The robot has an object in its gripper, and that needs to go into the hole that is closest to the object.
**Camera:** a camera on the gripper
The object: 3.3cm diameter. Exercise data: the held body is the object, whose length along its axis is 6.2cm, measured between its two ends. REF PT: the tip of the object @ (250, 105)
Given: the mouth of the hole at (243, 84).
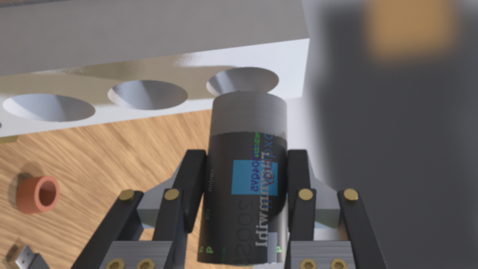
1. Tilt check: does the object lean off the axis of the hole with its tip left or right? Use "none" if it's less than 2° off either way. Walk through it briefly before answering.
Tip at (250, 105)
50 mm back along its center line: (244, 227)
If it were straight, that would be at (263, 226)
The difference has a component of 19.0 px left
At about 2.66 px/mm, that's 19.0 / 2.66 = 7.1 mm
Its tail end leans asin(7.1 / 50) = 8° that way, so its tip points right
=> right

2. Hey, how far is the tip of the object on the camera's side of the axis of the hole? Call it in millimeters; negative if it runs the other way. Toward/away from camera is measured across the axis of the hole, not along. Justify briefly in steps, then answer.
Tip at (250, 105), hole at (243, 84)
Gap along the axis ≈ 11.3 mm
Pushed straight in, it lands at (247, 82)
Its miss has a component of 1.5 px towards the camera
Scale that way ≈ 0.94 px/mm
Offset = 1.5 / 0.94 = 1.6 mm
=> +1.6
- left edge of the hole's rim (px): (206, 88)
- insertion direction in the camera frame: [-0.14, -0.90, 0.41]
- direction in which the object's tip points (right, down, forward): [0.00, -0.91, 0.42]
